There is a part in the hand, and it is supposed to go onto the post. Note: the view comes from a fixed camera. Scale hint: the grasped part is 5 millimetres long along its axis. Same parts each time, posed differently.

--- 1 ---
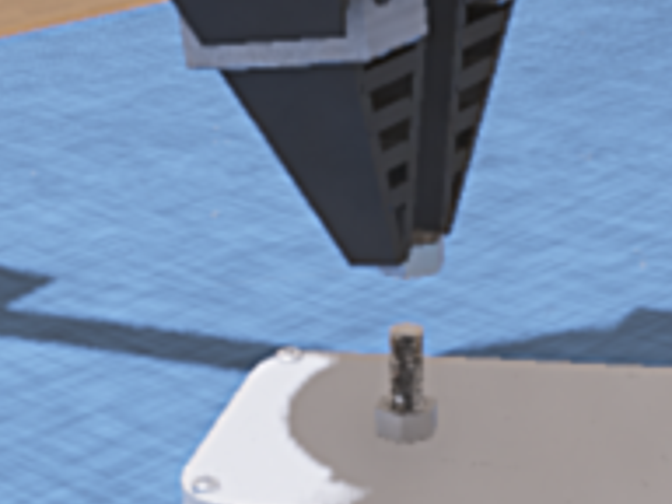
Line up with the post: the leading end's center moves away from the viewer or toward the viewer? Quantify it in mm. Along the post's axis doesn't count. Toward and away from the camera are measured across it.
Away, 3 mm
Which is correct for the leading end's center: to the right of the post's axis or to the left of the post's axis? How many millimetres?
Right, 1 mm
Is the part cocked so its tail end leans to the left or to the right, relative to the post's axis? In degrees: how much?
Left, 2 degrees
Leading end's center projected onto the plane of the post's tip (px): [412, 334]
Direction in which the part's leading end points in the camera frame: [0.09, 0.90, 0.43]

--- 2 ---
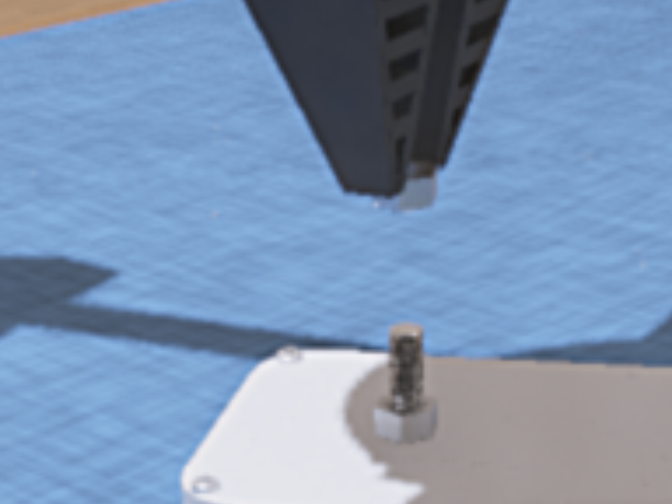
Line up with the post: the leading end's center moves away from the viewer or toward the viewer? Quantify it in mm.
0 mm
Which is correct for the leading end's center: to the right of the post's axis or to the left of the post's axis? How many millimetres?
0 mm
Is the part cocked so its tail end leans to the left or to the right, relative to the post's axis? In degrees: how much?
0 degrees
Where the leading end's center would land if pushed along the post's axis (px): [406, 328]
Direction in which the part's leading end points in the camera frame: [0.05, 0.85, 0.52]

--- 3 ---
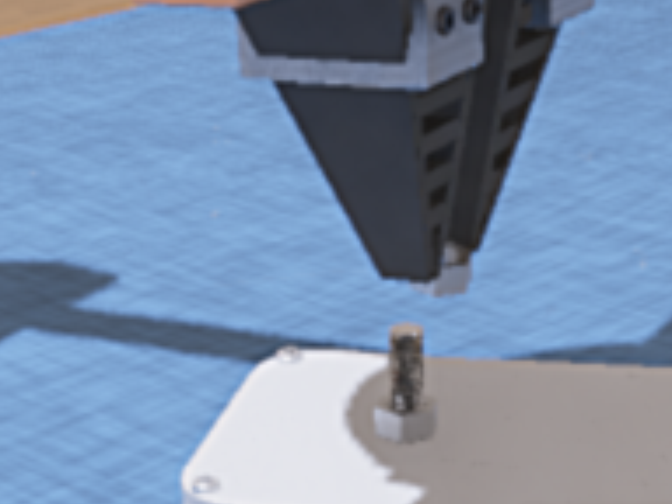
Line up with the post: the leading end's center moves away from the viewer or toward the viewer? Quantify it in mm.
0 mm
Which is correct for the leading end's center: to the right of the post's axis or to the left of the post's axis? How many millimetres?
Right, 5 mm
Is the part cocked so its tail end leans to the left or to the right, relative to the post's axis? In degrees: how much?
Right, 2 degrees
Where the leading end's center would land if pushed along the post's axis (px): [439, 328]
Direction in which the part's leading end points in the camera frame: [0.02, 0.84, 0.55]

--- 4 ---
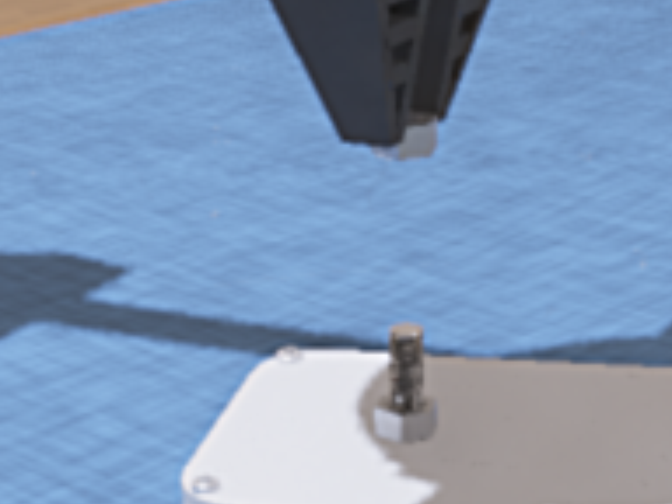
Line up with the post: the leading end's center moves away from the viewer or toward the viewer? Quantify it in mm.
0 mm
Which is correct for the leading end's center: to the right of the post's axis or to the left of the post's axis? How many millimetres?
0 mm
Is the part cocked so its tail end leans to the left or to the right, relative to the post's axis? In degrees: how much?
0 degrees
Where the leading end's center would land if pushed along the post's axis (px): [406, 328]
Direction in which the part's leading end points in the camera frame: [0.05, 0.89, 0.46]

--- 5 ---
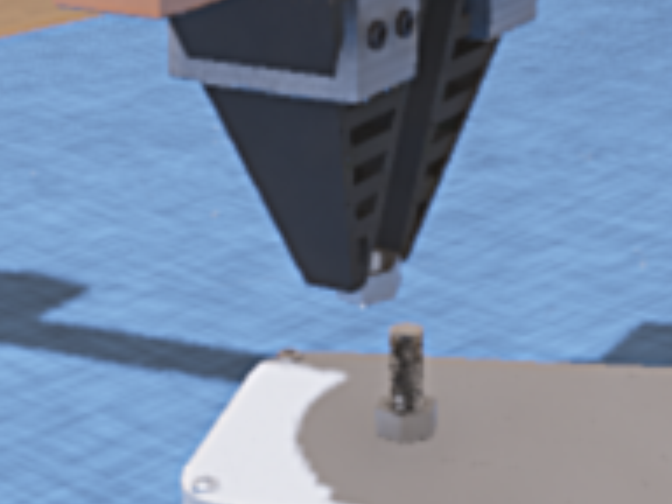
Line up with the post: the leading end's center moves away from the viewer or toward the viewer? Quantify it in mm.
Away, 6 mm
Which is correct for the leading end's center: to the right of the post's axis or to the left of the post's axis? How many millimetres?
Left, 6 mm
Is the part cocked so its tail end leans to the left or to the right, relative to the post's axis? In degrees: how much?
Left, 5 degrees
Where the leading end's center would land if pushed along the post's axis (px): [370, 341]
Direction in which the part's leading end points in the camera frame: [0.15, 0.79, 0.59]

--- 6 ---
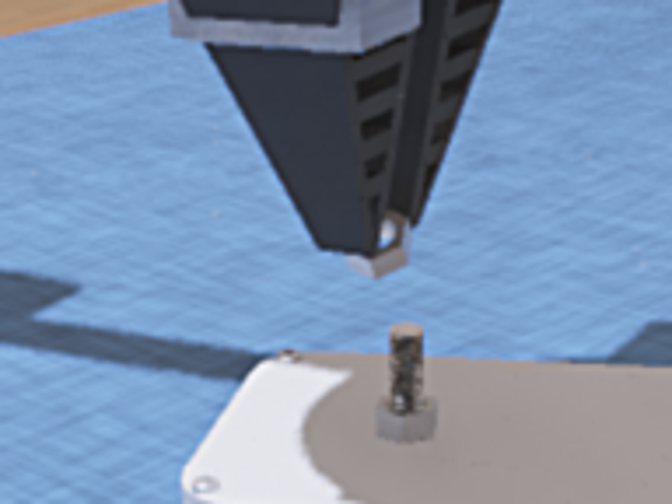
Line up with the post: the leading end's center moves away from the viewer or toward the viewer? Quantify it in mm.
Away, 7 mm
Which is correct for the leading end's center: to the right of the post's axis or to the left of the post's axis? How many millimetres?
Left, 4 mm
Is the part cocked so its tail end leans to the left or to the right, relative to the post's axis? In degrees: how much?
Left, 11 degrees
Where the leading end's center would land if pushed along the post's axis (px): [381, 343]
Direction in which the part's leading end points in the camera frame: [0.27, 0.50, 0.82]

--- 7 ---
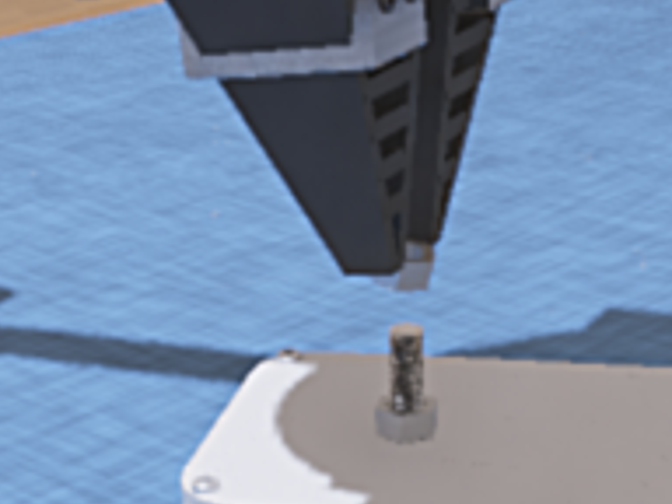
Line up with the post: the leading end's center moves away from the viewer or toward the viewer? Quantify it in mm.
Away, 3 mm
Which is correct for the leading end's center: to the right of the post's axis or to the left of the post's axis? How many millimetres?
Left, 1 mm
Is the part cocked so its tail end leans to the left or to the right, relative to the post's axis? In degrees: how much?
Right, 9 degrees
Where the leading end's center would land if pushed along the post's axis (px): [400, 335]
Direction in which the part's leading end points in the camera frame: [-0.09, 0.83, 0.55]

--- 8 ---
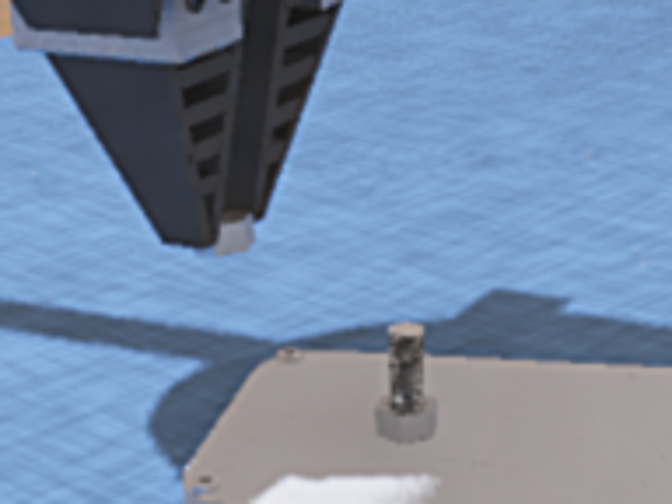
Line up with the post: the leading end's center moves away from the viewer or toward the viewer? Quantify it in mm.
Toward, 14 mm
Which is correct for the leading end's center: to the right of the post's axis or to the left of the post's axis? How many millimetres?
Left, 30 mm
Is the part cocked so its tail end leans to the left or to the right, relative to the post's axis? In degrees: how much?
Left, 7 degrees
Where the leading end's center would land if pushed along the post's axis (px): [228, 306]
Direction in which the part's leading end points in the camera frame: [0.17, 0.91, 0.39]
